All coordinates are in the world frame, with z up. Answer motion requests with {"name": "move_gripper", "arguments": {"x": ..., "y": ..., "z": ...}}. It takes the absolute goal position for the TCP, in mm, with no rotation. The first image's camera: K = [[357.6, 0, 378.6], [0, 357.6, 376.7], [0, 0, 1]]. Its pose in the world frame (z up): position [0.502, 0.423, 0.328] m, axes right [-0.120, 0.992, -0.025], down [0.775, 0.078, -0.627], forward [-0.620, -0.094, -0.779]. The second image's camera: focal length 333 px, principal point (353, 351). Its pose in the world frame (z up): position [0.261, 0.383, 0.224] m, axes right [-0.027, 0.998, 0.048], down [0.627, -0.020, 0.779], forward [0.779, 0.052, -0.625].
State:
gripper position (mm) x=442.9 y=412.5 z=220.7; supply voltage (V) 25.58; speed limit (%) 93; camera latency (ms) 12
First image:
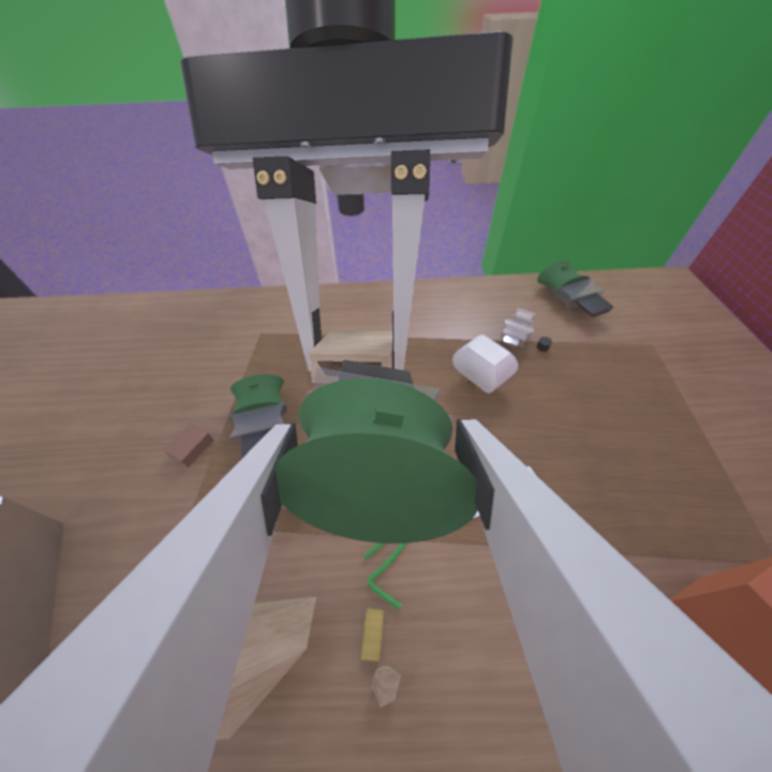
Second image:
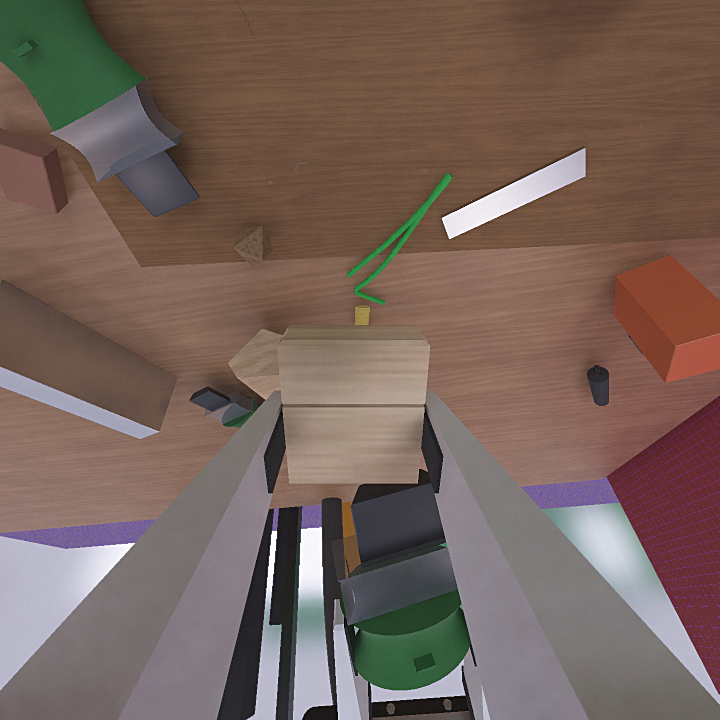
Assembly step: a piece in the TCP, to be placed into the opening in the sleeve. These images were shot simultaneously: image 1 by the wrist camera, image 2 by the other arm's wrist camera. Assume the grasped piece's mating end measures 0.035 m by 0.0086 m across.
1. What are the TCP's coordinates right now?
x=442.9 y=412.5 z=220.7

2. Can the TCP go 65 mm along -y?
{"name": "move_gripper", "arguments": {"x": 442.9, "y": 347.5, "z": 220.7}}
